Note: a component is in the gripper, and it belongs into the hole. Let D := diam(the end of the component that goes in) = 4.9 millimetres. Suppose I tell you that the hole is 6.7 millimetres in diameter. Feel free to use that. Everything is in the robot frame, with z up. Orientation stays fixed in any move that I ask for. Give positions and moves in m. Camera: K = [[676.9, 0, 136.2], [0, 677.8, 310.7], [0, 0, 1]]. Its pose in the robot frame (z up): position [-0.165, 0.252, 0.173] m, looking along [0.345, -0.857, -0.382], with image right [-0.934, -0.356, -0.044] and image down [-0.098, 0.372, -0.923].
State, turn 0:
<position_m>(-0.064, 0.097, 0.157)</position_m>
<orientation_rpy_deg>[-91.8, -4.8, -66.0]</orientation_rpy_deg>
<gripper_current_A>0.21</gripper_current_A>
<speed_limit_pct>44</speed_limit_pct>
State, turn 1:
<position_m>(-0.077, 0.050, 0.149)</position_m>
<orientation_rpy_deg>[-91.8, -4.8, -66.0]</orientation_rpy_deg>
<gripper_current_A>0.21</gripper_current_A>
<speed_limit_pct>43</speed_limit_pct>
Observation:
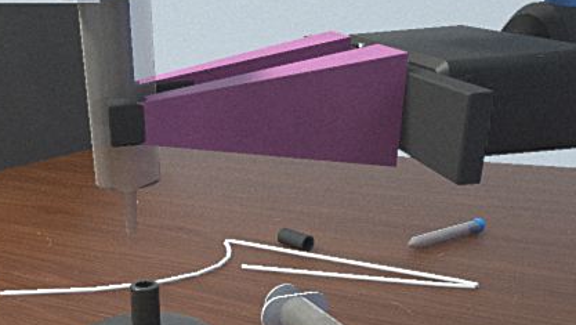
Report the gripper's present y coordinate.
0.050
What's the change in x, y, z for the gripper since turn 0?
(-0.013, -0.047, -0.008)
